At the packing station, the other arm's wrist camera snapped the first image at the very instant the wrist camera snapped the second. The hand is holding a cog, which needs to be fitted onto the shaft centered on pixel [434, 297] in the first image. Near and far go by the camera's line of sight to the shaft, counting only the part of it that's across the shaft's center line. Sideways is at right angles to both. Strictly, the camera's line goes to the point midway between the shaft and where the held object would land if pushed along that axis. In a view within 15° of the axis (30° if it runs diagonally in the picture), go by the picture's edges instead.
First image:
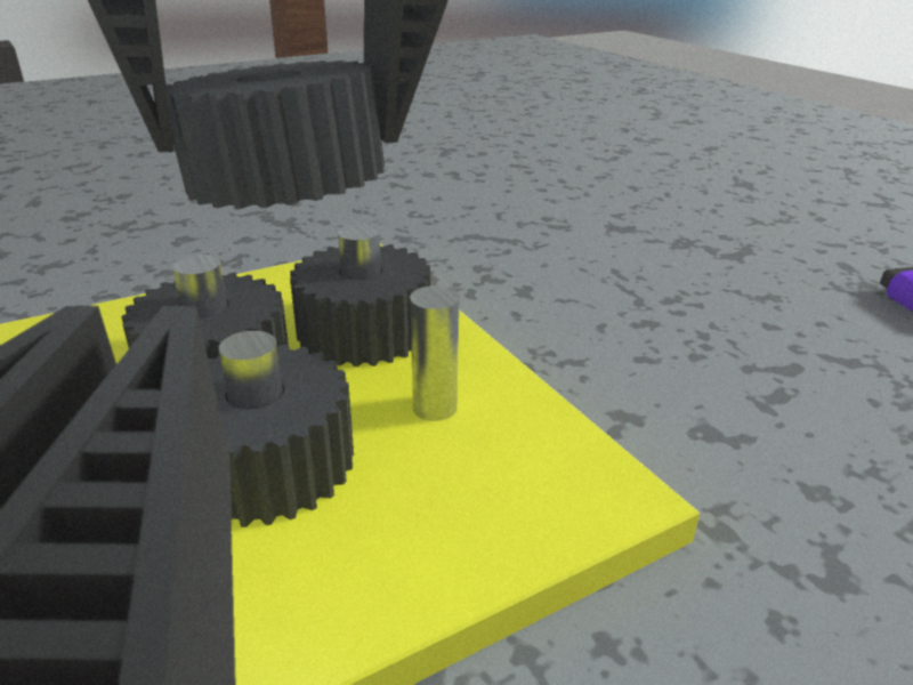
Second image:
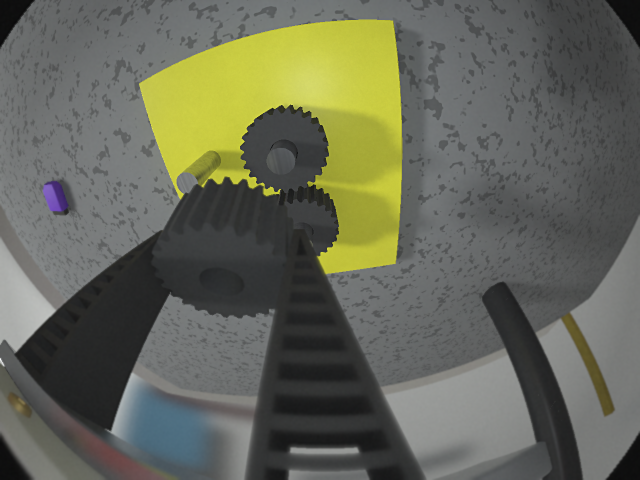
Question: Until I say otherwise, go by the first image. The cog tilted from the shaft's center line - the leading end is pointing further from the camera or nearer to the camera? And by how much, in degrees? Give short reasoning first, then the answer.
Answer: If it were straight, the cog would be seen about 71° from end-on
It's seen about 76° from end-on
Its back end leans 76 - 71 = 5° further from the camera, so its leading end points nearer to the camera
=> 5 degrees nearer
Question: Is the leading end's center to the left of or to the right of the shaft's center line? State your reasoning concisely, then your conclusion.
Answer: Leading end at (287, 178), shaft at (434, 297)
Gap along the axis ≈ 31.7 mm
Pushed straight on, it lands at (301, 306)
Its miss has a component of 133.6 px to the left
Scale that way ≈ 4.15 px/mm
Offset = 133.6 / 4.15 = 32.2 mm
=> left
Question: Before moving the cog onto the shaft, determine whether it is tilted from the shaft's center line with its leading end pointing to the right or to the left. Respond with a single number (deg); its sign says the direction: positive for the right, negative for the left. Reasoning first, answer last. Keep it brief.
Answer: Leading end at (287, 178)
20 mm back along its center line: (269, 81)
If it were straight, that would be at (277, 82)
The difference has a component of 8.6 px to the left
At about 5.03 px/mm, that's 8.6 / 5.03 = 1.7 mm
Its back end leans asin(1.7 / 20) = 5° that way, so its leading end points to the right
=> 5
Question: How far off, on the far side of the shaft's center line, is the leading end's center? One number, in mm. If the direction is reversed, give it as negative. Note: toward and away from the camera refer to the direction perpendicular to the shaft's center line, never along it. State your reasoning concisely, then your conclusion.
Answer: The first image: leading end at (287, 178), shaft at (434, 297)
The second image: leading end at (232, 232), shaft at (187, 184)
Let g be the gap along the axis, d the offset away from the first image's camera, and s the offset to the right in the first image
s ≈ -32.2 mm
In the first image it looks 25.6 mm out along the axis: 0.88 g + 0.47 d + 0.05 s = 25.6
In the second image it looks 22.5 mm across the axis (down is positive): 0.67 d - 0.74 s = 22.5
Solving: g = 32.0 mm, d = -2.0 mm
=> -2.0
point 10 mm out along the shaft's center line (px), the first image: (434, 260)
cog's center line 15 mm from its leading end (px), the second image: (224, 266)
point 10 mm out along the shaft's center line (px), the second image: (177, 193)
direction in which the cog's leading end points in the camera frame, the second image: [-0.11, -0.68, 0.72]
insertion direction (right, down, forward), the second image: [-0.04, -0.62, 0.79]
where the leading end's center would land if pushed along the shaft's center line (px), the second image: (251, 190)
